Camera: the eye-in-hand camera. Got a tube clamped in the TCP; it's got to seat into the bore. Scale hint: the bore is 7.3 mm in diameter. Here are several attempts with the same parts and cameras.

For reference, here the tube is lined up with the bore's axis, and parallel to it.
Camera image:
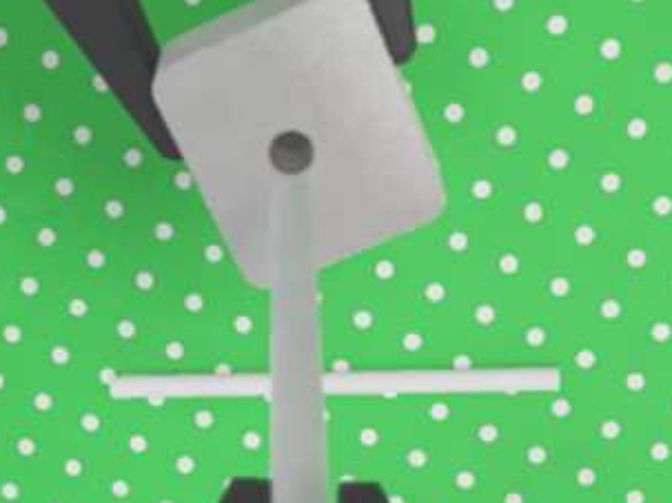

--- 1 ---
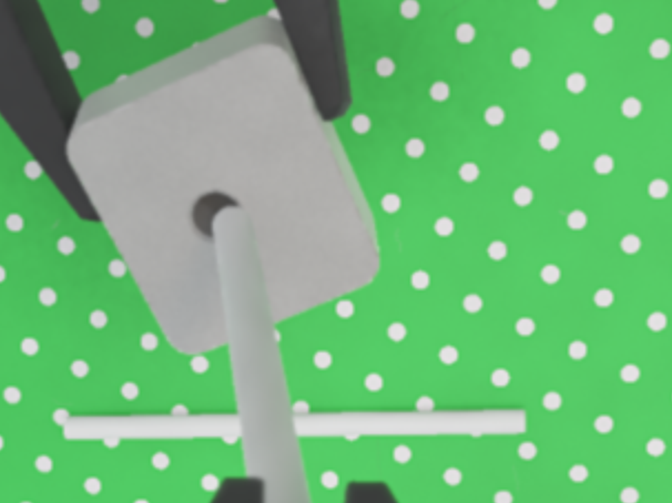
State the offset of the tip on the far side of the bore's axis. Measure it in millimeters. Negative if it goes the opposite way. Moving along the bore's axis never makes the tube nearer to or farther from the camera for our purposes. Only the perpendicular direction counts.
0.9
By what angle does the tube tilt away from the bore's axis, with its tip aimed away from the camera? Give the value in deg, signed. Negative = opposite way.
3
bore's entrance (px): [215, 216]
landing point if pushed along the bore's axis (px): [233, 224]
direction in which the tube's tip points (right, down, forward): [-0.09, -0.50, 0.86]
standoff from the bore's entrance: 0.7 mm

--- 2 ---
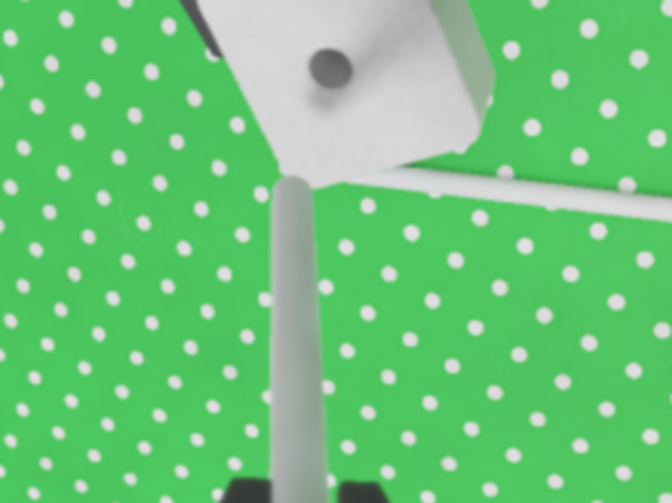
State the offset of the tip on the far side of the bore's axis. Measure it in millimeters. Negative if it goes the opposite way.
2.5
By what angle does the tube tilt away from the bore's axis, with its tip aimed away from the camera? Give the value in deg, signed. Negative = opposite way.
18
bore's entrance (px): [329, 70]
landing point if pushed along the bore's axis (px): [337, 89]
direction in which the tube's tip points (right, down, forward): [-0.01, -0.54, 0.84]
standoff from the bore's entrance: 30.5 mm

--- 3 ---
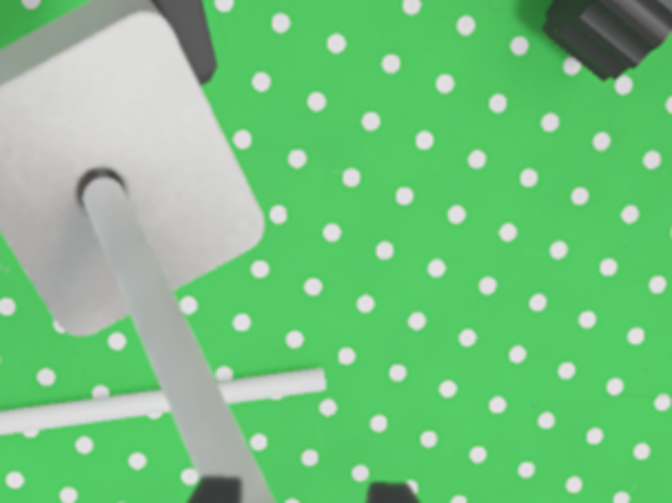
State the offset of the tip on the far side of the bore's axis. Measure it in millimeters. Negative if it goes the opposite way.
0.0
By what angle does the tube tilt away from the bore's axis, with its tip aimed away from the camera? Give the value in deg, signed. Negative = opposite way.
0
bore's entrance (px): [101, 192]
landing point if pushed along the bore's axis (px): [101, 192]
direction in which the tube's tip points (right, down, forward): [-0.26, -0.53, 0.81]
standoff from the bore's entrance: 2.2 mm

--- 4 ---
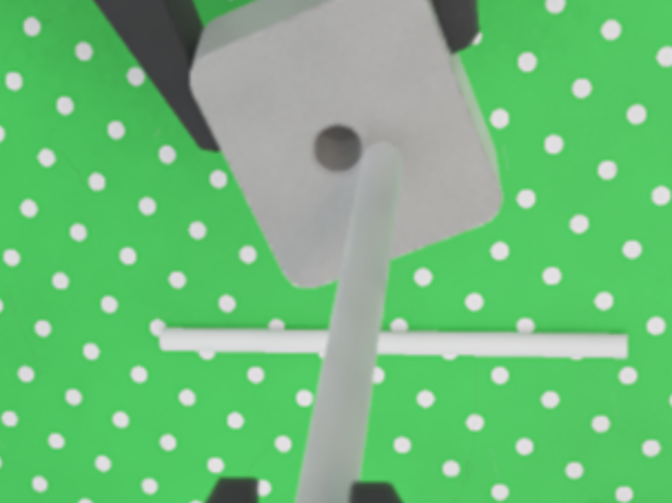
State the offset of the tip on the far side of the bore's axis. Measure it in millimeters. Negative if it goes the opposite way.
0.5
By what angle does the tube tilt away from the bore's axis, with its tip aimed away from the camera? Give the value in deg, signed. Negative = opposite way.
1
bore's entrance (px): [337, 150]
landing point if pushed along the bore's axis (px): [383, 154]
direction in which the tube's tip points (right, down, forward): [0.11, -0.59, 0.80]
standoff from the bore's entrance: 2.5 mm

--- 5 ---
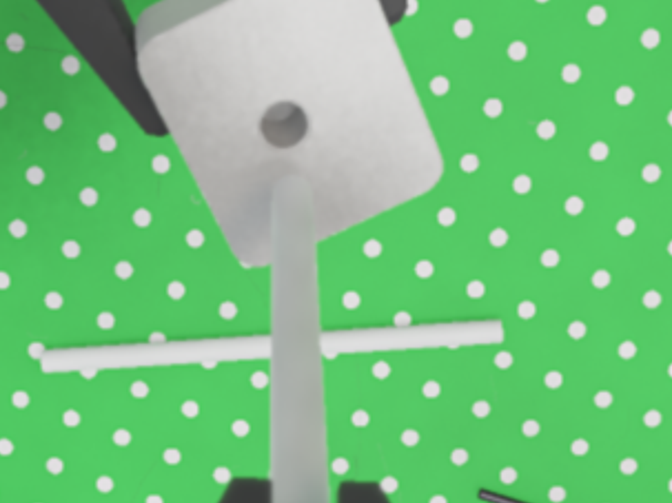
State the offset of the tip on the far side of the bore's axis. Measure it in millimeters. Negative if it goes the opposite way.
6.7
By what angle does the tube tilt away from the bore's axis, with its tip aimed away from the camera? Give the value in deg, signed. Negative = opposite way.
4
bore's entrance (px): [284, 126]
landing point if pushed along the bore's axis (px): [285, 170]
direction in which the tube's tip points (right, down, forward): [-0.01, -0.54, 0.84]
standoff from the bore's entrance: 9.6 mm

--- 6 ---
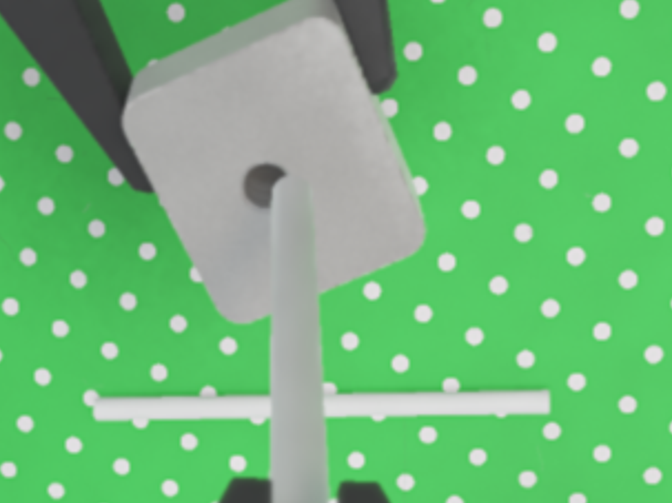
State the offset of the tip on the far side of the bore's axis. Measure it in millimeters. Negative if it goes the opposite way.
-1.8
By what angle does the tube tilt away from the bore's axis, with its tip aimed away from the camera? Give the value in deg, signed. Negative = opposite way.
0
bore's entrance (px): [266, 187]
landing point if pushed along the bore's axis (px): [292, 176]
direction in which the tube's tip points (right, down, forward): [-0.01, -0.54, 0.84]
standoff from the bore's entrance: 7.9 mm

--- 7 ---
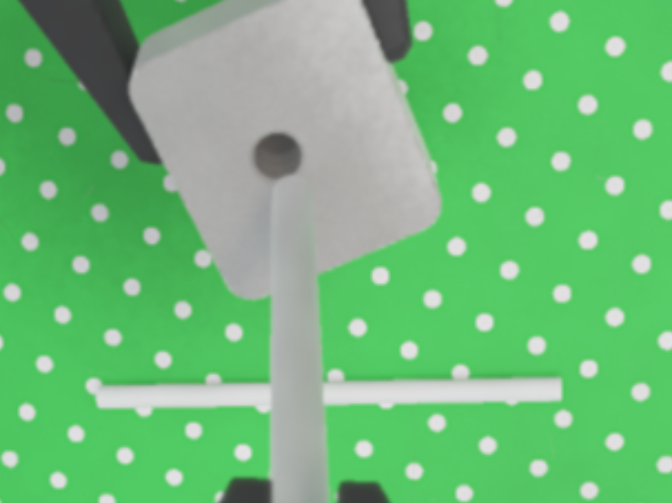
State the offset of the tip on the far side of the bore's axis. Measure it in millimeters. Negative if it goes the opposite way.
4.6
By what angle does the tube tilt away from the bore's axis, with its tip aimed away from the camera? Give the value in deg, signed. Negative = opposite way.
0
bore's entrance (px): [277, 157]
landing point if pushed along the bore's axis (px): [292, 187]
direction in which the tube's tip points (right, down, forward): [-0.01, -0.54, 0.84]
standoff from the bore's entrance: 3.2 mm
